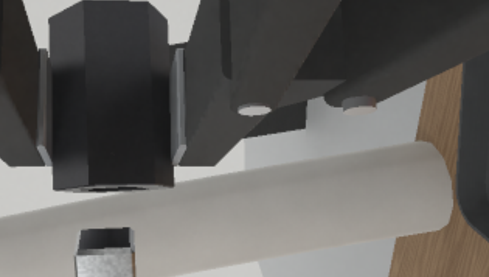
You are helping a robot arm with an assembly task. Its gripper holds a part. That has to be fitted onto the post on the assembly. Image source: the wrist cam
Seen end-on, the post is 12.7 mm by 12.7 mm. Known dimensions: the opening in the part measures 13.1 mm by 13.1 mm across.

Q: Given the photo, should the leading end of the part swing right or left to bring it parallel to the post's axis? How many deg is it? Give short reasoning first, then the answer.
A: Leading end at [114, 189]
30 mm back along its center line: [110, 57]
If it were straight, that would be at [107, 53]
The difference has a component of 3.5 px right
At about 4.57 px/mm, that's 3.5 / 4.57 = 0.8 mm
Its tail end leans asin(0.8 / 30) = 2° that way, so its leading end points left
Answer: 2° right
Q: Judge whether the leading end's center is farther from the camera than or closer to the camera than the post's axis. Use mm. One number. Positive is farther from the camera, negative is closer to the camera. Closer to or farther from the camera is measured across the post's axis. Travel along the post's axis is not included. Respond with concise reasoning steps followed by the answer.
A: Leading end at [114, 189], post at [104, 238]
Gap along the axis ≈ 7.7 mm
Pushed straight on, it lands at [116, 221]
Its miss has a component of 15.8 px farther from the camera
Scale that way ≈ 1.75 px/mm
Offset = 15.8 / 1.75 = 9.0 mm
Answer: 9.0
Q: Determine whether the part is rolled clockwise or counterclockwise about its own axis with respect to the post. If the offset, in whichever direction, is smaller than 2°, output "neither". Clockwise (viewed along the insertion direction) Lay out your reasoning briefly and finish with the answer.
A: Across its leading end, its midline runs from [66, 192] to [165, 186]
Matched to the post, that would run from [61, 191] to [167, 187]
So it's rolled about 21° clockwise
Answer: clockwise
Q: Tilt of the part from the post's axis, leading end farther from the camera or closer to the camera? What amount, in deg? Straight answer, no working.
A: 23° closer
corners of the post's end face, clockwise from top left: [81, 229], [129, 227], [130, 247], [77, 249]
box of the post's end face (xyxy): [77, 227, 130, 249]
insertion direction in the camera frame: [0.05, 0.95, 0.31]
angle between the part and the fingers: 84°
